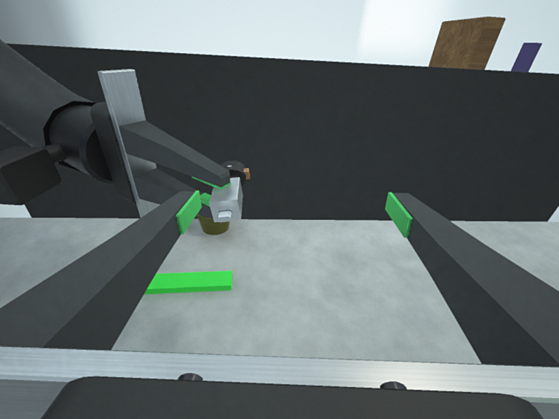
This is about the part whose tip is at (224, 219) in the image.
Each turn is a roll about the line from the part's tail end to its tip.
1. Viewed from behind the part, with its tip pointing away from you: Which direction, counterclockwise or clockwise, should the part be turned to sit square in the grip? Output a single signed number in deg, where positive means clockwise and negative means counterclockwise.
-8
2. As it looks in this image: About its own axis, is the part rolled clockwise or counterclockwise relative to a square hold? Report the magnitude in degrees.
8 degrees counterclockwise
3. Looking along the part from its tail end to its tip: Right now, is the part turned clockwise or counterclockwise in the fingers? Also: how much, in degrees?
8 degrees clockwise
